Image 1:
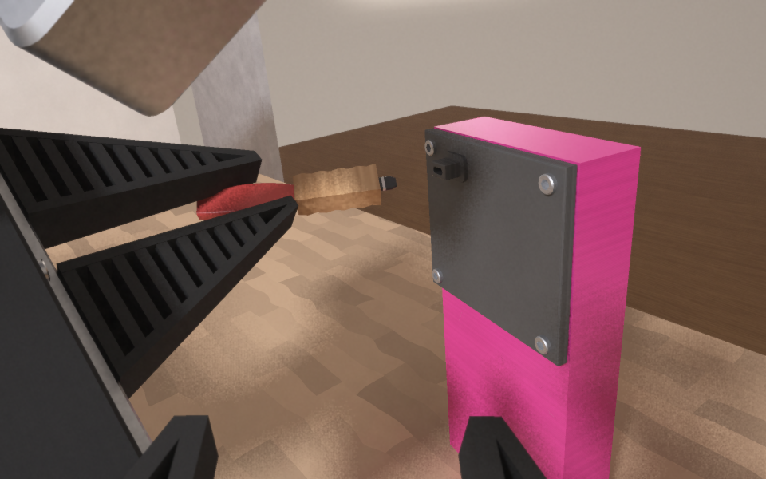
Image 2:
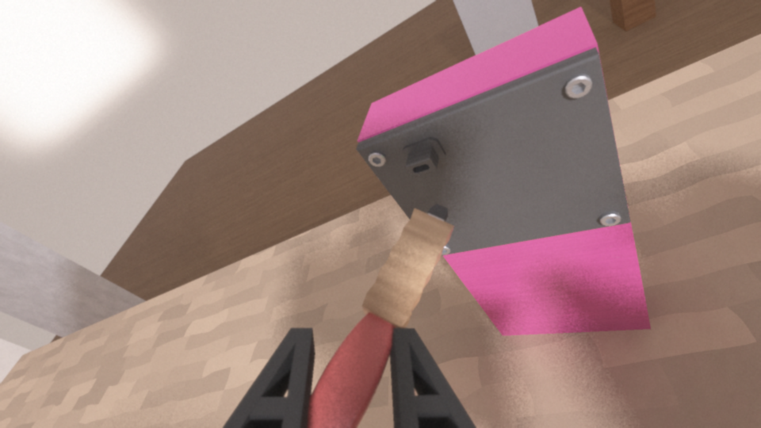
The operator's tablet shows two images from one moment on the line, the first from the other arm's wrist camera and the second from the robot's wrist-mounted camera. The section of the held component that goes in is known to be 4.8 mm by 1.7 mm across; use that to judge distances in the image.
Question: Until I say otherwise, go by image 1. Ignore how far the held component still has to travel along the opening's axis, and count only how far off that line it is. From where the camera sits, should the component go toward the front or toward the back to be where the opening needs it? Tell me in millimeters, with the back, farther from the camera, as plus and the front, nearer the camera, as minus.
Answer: +11 mm

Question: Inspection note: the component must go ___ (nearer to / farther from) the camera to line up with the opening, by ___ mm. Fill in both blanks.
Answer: Farther from, 11 mm

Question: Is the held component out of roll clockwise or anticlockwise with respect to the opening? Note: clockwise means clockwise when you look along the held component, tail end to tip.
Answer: Clockwise

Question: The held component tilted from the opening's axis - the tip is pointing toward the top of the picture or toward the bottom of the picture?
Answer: Down

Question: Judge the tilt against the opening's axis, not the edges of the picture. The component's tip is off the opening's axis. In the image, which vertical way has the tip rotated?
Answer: Down

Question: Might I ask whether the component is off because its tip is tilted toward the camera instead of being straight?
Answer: Yes

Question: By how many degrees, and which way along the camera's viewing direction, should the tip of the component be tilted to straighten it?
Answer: 21° away from the camera
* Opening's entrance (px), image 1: (437, 170)
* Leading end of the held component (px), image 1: (396, 182)
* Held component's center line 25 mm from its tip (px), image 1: (314, 193)
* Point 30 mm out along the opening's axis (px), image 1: (358, 189)
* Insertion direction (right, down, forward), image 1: [0.88, -0.25, 0.40]
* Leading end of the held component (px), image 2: (441, 206)
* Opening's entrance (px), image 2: (421, 168)
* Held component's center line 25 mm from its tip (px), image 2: (394, 296)
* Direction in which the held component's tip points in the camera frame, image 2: [0.48, -0.79, 0.40]
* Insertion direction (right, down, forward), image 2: [0.20, -0.74, 0.64]
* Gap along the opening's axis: 22 mm
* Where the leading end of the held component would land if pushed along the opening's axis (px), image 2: (448, 150)
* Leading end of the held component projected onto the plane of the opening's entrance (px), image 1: (454, 167)

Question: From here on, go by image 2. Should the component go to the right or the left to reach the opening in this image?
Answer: The left

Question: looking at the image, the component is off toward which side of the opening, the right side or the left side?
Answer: the right side
